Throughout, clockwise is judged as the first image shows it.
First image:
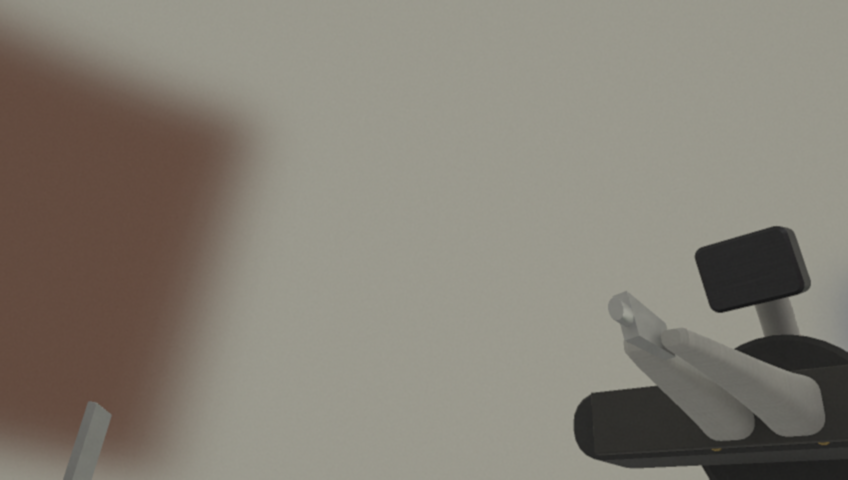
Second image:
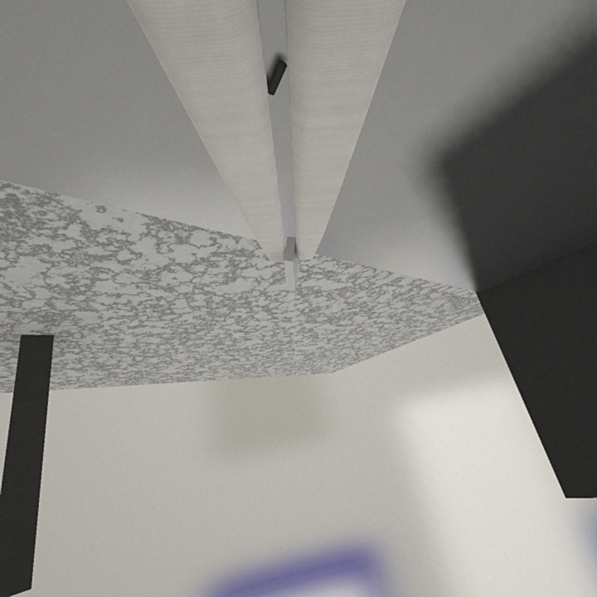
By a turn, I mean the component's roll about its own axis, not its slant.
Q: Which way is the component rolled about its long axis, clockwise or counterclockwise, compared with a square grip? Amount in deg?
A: 10 degrees counterclockwise

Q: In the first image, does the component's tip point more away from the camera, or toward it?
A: Toward

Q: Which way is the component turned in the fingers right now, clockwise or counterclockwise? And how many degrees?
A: 10 degrees counterclockwise

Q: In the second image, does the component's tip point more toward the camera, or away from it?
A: Away
